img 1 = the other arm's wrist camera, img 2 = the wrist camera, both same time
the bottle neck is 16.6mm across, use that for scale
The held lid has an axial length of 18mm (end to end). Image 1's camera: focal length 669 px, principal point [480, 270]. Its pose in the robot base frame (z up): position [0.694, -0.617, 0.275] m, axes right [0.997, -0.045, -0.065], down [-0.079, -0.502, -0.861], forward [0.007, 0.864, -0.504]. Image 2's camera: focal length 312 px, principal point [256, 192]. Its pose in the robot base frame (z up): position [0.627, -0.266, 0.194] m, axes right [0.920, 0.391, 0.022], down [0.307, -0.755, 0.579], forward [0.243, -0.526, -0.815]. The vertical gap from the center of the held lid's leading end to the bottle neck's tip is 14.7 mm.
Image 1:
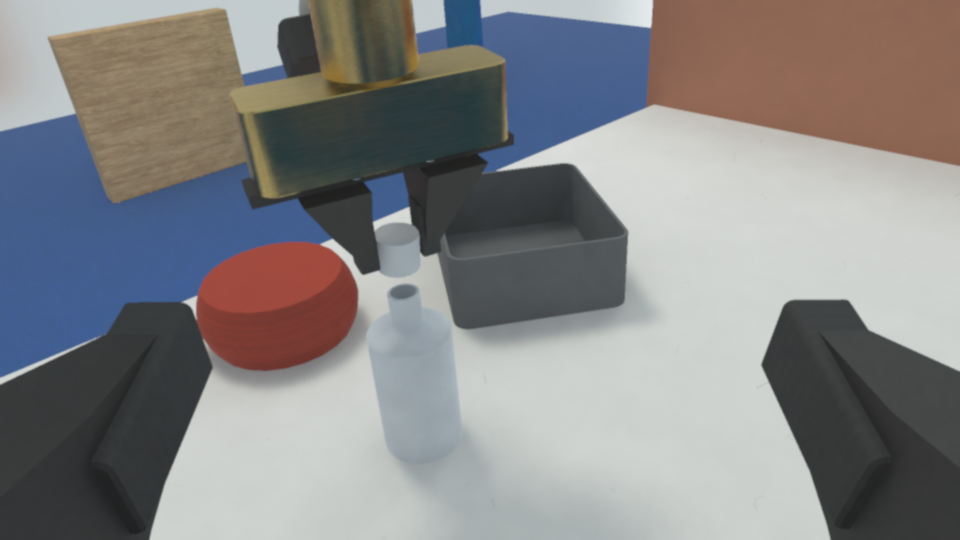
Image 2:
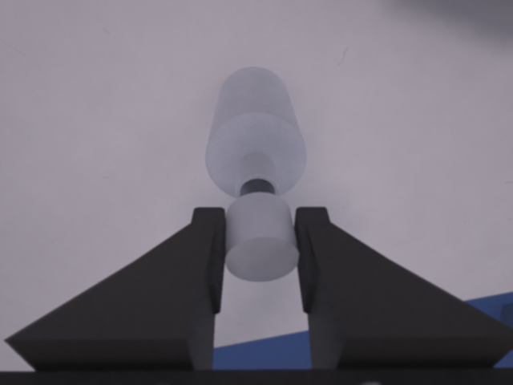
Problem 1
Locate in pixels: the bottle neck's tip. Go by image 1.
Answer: [403, 291]

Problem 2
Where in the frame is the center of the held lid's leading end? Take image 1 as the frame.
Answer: [398, 265]

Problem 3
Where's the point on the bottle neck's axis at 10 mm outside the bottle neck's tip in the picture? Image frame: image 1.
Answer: [400, 274]

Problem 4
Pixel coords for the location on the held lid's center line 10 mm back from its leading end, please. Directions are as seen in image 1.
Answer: [397, 248]

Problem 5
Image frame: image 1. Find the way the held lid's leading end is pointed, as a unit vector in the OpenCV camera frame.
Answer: [-0.01, 0.82, 0.57]

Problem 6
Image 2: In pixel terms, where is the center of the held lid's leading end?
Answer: [258, 215]

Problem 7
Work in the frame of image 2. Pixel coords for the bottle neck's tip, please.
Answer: [257, 193]

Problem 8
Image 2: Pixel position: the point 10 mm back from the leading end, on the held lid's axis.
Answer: [260, 238]

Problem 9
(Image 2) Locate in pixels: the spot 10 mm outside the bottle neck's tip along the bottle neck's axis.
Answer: [258, 210]

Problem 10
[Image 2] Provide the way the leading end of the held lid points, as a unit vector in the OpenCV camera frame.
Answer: [-0.06, -0.66, 0.75]

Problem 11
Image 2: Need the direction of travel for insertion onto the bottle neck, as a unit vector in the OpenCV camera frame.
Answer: [-0.02, -0.58, 0.82]

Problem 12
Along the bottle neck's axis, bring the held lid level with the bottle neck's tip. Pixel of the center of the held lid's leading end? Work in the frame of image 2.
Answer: [257, 190]

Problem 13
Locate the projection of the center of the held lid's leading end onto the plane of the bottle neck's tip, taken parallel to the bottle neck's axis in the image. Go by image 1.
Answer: [402, 290]

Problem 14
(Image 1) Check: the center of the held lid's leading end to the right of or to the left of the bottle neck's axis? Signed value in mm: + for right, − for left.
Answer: -0.4

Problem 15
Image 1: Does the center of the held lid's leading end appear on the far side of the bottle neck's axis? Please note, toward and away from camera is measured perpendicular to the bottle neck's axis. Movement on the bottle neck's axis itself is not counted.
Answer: Yes

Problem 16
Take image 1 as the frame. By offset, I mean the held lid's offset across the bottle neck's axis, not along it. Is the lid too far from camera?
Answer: Yes

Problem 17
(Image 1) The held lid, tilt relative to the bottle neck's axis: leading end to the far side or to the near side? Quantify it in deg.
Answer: 5.3 deg to the far side

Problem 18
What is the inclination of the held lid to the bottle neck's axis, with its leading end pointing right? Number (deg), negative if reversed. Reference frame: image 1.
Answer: -3.7

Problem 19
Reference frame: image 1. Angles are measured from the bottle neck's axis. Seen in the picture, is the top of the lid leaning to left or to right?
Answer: right
